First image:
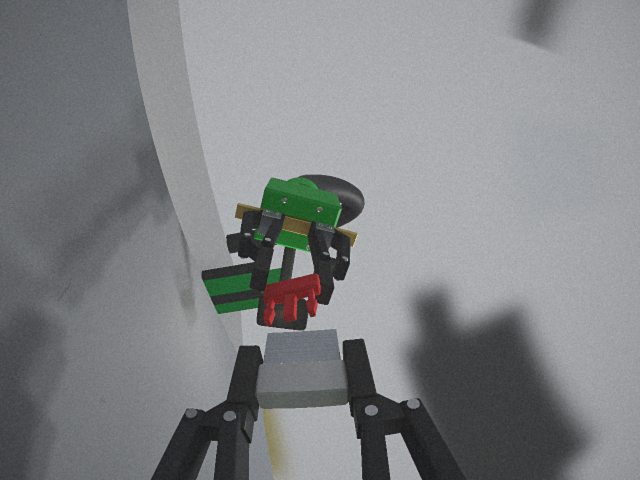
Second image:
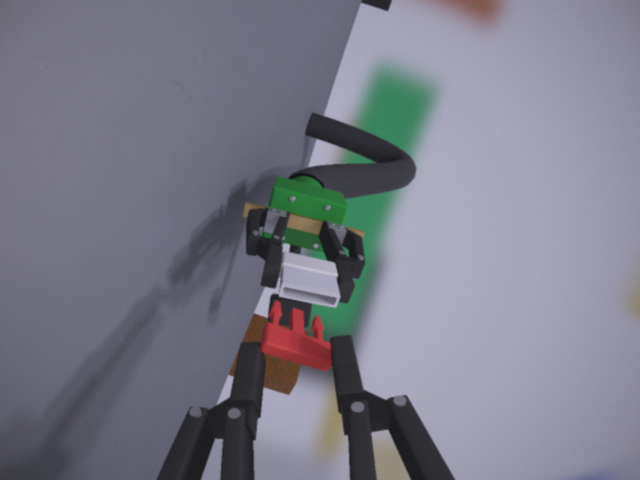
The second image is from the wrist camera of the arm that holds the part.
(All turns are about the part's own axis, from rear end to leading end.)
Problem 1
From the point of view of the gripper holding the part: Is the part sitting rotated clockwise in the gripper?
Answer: Yes
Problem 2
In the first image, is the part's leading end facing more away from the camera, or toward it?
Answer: Toward
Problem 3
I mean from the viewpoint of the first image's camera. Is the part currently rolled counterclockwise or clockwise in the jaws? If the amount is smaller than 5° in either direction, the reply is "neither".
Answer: Counterclockwise
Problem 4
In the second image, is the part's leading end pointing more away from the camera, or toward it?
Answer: Away
